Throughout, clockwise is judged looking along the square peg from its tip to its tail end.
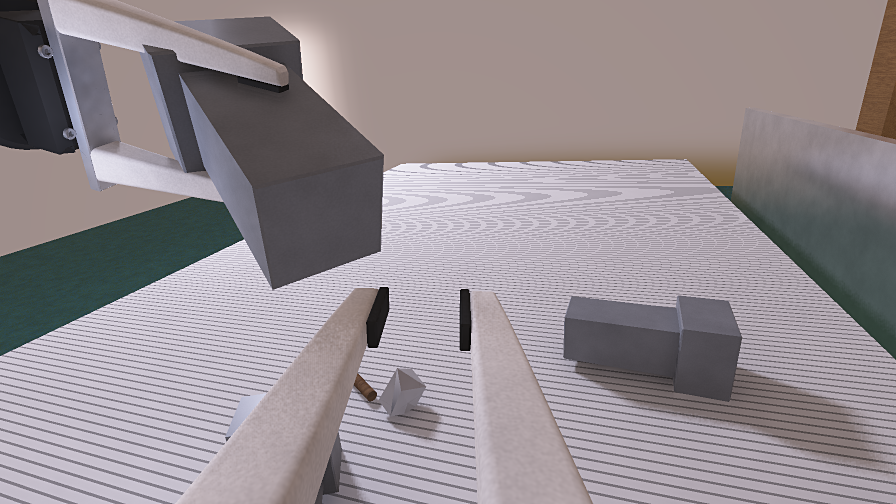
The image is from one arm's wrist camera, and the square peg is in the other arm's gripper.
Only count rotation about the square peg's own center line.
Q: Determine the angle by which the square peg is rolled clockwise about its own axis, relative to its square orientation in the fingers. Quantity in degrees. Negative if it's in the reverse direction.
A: -7.3
